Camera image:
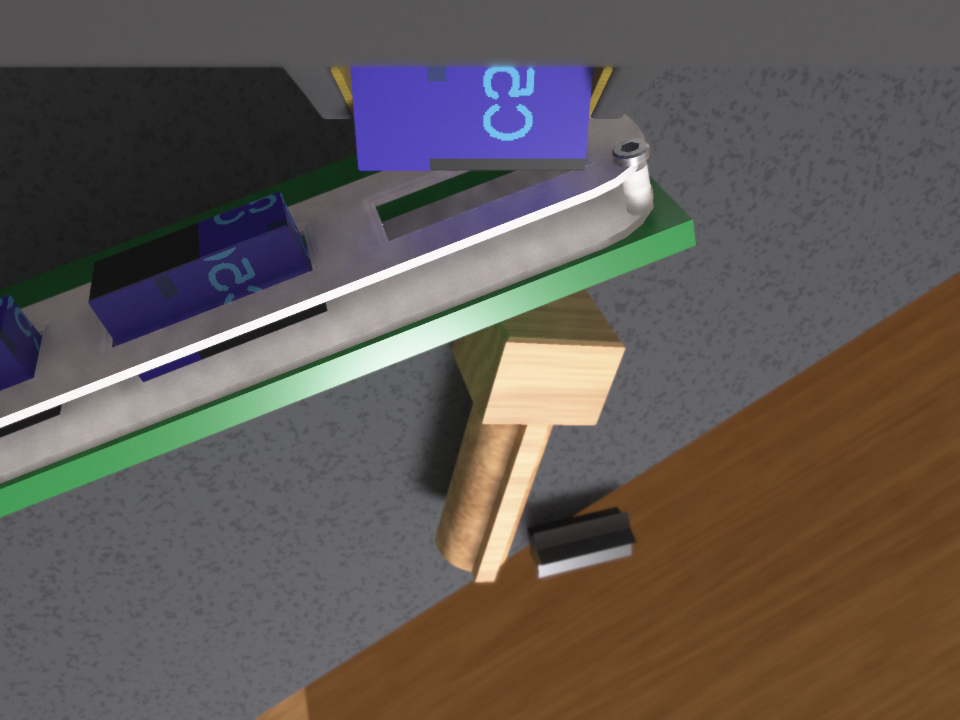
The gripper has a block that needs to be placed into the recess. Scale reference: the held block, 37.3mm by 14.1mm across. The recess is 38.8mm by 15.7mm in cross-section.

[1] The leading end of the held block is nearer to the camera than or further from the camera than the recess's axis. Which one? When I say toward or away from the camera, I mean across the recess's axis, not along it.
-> nearer

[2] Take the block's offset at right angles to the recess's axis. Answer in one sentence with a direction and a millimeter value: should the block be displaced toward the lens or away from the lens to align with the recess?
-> It should be displaced 12 mm away from the lens.

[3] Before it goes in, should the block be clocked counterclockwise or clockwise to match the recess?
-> counterclockwise

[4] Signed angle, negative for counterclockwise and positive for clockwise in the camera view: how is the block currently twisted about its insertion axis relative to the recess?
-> 15°

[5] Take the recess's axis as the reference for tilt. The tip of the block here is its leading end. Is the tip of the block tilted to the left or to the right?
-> The tip is tilted to the left.

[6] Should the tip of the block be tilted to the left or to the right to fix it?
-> The tip should be tilted to the right.

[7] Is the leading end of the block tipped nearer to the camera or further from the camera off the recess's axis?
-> nearer

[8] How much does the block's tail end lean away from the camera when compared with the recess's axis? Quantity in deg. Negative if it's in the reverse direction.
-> 3

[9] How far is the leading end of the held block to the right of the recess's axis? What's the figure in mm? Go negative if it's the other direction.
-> 1

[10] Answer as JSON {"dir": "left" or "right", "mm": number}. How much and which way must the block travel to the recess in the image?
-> {"dir": "left", "mm": 1}

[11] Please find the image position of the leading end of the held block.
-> [471, 154]

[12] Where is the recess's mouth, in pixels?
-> [474, 181]

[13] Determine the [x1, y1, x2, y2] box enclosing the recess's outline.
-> [372, 129, 583, 237]

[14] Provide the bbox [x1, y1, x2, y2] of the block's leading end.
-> [358, 137, 584, 171]

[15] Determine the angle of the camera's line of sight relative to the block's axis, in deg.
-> 67°

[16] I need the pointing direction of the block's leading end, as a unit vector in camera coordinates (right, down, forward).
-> [0.00, 0.81, 0.59]

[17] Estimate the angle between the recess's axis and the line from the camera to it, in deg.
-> 61°

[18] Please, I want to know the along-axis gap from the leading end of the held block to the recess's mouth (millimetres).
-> 12 mm

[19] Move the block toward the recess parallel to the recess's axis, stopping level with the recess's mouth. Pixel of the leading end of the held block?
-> [489, 212]

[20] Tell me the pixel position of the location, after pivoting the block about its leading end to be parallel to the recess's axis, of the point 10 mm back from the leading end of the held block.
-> [455, 100]
